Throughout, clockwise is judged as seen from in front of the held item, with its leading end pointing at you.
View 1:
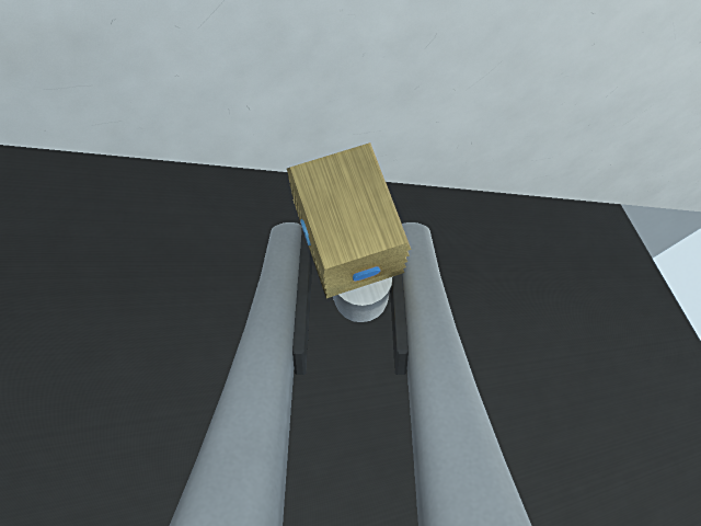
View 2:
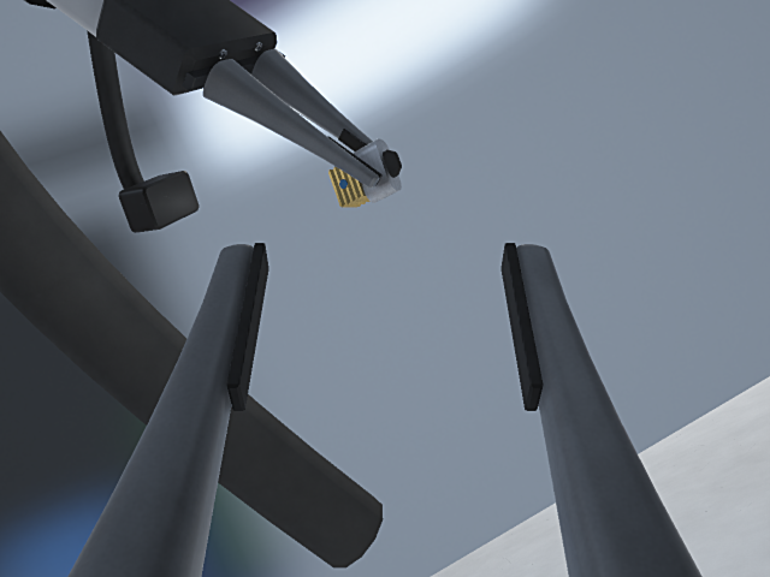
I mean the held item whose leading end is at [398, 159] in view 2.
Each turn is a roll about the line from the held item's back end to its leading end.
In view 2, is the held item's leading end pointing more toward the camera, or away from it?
toward
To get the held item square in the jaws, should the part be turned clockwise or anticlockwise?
anticlockwise
